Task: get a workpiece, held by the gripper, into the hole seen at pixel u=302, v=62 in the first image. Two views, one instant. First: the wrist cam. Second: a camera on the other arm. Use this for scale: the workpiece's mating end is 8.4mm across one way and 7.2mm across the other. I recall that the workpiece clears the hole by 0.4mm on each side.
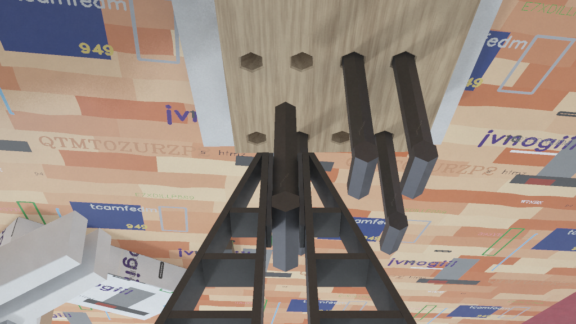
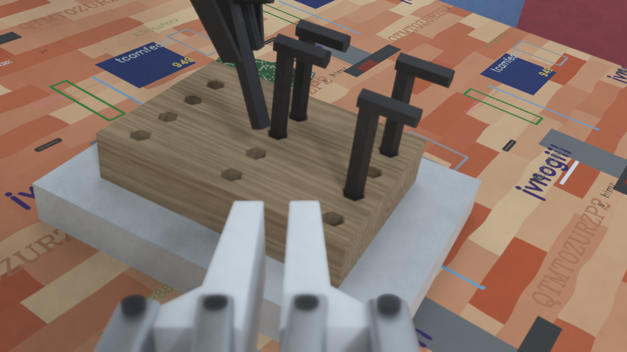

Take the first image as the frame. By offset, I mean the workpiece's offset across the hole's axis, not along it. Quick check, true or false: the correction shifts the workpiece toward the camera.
True
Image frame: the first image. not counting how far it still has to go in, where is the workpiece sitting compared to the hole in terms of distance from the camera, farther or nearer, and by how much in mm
farther, 5 mm
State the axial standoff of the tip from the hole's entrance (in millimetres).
19
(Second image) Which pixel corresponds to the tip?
[261, 126]
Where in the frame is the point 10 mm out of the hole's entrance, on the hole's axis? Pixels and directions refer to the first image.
[302, 82]
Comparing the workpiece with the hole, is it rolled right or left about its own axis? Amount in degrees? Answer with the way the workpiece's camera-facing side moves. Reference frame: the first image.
0 deg
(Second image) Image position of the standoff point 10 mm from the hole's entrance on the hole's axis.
[257, 133]
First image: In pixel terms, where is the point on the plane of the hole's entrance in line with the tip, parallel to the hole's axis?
[284, 72]
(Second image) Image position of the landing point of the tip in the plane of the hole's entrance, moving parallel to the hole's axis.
[258, 163]
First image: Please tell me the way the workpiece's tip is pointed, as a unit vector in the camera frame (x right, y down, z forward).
[0.00, -0.58, 0.81]
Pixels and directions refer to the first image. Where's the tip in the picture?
[285, 111]
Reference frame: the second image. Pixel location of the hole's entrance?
[255, 152]
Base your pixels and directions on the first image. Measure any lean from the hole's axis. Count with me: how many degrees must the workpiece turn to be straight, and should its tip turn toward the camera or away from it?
19 degrees, toward the camera.
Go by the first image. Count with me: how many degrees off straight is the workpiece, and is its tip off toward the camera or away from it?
19 degrees, away from the camera.
